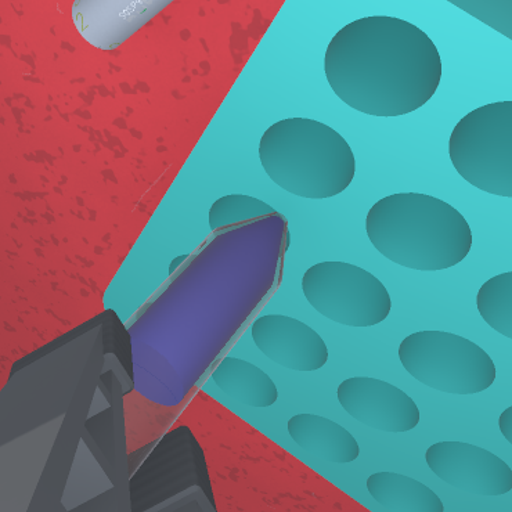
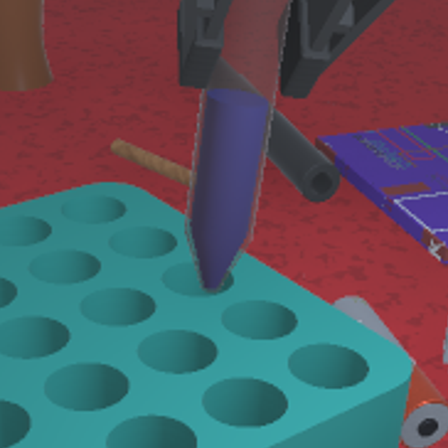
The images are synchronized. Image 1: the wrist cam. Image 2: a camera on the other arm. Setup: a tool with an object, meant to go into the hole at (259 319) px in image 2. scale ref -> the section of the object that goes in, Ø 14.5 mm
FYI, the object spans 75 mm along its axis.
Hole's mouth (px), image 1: (305, 159)
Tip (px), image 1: (278, 220)
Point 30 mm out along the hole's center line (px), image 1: (239, 277)
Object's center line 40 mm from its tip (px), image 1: (152, 366)
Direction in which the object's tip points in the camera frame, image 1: [0.61, -0.50, 0.62]
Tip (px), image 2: (209, 289)
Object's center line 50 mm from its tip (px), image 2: (244, 51)
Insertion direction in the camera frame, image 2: [-0.04, 0.79, 0.62]
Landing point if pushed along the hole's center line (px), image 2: (209, 297)
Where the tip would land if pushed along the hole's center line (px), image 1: (281, 214)
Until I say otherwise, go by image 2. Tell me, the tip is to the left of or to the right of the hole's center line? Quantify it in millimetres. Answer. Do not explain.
Left, 11.0 mm
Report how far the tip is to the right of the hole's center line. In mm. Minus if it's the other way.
-11.0
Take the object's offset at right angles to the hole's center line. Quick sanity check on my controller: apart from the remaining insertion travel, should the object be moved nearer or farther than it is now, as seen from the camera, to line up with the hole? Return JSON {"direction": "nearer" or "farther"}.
{"direction": "nearer"}
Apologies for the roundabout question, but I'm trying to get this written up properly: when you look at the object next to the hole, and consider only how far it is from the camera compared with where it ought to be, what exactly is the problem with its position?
It's too far from the camera
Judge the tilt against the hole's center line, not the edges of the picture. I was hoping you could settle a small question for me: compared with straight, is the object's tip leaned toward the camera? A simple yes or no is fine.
Yes
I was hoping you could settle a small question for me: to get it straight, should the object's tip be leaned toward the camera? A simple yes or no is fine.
No
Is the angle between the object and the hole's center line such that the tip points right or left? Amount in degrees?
Left, 6°
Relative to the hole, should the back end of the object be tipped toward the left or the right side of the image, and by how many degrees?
Toward the left side, 6 degrees
